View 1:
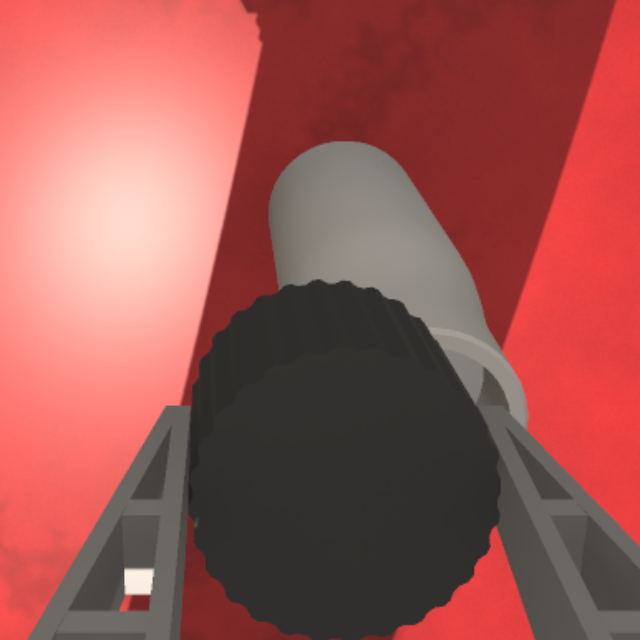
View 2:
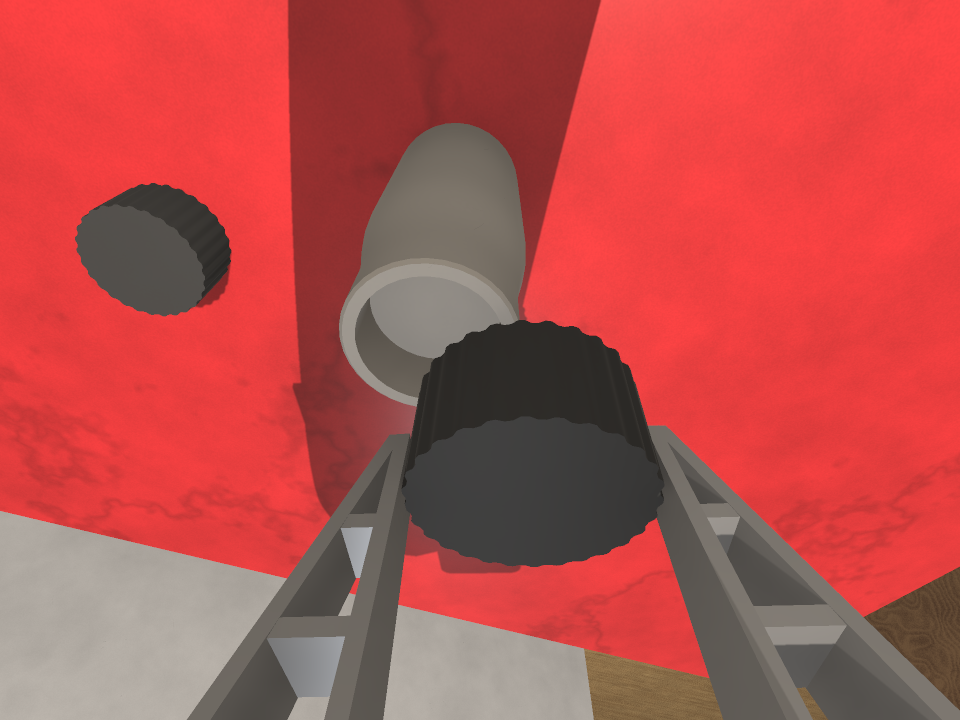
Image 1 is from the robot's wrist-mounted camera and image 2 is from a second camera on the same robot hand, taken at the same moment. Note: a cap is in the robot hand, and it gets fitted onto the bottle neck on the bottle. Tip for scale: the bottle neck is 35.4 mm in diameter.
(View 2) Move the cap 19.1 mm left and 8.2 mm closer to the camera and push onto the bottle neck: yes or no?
No. Swing the cap's tail end 4° closer to the camera, pivoting on its leading end. Then make that move, and push it straight on.
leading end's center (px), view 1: (322, 406)
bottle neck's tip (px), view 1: (424, 427)
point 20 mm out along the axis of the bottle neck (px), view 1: (458, 516)
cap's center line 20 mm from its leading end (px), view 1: (344, 490)
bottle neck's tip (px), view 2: (429, 343)
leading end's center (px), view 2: (526, 406)
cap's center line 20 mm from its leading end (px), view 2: (530, 496)
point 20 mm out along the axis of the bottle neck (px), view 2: (417, 414)
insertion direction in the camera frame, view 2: [0.02, -0.60, 0.80]
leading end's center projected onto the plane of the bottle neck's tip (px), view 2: (524, 379)
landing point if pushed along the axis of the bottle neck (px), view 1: (316, 376)
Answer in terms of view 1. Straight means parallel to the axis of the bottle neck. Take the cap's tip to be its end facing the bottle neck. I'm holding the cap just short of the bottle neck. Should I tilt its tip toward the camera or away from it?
Toward the camera.
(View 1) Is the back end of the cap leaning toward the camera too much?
Yes
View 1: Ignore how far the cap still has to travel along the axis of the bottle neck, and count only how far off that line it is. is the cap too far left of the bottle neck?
yes
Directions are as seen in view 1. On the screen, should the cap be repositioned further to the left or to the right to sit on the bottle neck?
It should be repositioned further to the right.
